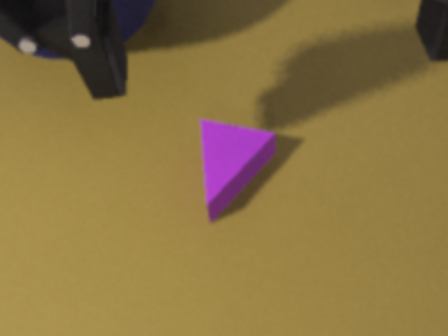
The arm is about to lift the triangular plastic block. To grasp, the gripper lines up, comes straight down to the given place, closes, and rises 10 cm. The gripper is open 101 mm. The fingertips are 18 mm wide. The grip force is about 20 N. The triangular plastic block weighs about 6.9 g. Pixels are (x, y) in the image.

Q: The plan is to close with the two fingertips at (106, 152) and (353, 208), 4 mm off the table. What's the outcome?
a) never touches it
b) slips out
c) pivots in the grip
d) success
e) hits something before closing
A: d
